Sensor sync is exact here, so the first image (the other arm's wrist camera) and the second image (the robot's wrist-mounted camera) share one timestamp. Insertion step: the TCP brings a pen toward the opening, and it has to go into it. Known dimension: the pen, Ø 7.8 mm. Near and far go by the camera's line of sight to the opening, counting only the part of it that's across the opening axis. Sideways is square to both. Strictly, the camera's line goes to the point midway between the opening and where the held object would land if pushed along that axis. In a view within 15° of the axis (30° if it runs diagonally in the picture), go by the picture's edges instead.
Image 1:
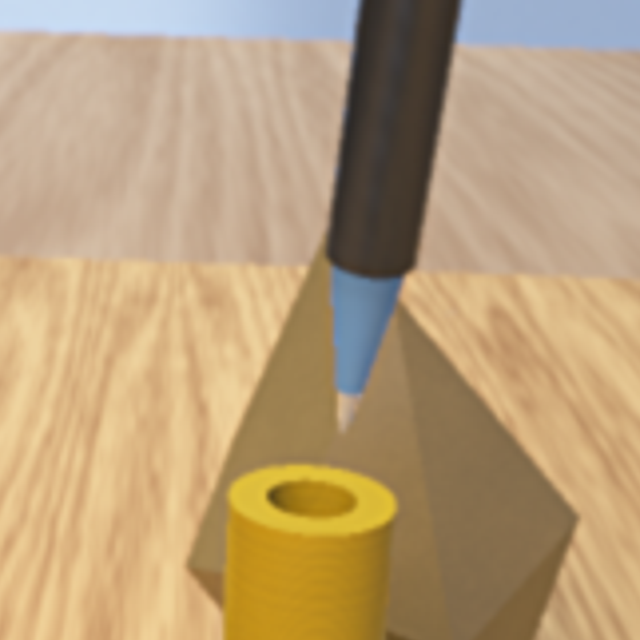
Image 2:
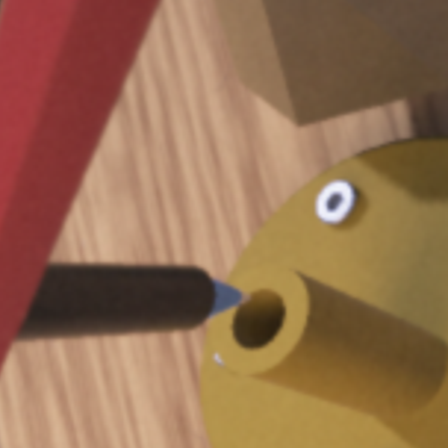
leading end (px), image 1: (343, 429)
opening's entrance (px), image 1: (312, 498)
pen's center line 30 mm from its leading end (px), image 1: (391, 124)
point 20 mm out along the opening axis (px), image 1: (325, 284)
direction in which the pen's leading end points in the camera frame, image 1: [-0.06, 0.85, 0.52]
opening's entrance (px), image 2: (258, 319)
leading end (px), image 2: (247, 297)
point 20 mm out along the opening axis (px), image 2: (176, 288)
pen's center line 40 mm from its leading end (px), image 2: (95, 300)
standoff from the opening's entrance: 6.5 mm
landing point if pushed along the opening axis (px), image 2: (272, 307)
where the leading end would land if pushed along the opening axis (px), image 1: (339, 497)

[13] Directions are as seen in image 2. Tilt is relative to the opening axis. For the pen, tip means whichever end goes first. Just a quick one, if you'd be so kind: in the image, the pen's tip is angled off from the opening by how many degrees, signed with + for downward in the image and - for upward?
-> -8.7°

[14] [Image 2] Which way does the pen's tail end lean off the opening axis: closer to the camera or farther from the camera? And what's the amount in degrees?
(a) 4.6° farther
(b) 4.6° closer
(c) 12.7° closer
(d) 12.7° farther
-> c

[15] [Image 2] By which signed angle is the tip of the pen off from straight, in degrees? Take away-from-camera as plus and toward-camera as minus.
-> +12.7°

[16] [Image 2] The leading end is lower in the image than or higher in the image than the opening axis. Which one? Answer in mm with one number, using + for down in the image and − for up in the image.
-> -2.1

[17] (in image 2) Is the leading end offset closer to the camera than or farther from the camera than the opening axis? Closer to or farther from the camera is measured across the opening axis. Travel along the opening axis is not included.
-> closer

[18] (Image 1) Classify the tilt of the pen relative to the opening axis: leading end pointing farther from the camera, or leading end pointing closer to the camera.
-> farther

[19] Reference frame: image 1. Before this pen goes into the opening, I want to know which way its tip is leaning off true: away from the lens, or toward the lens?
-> Away from the lens
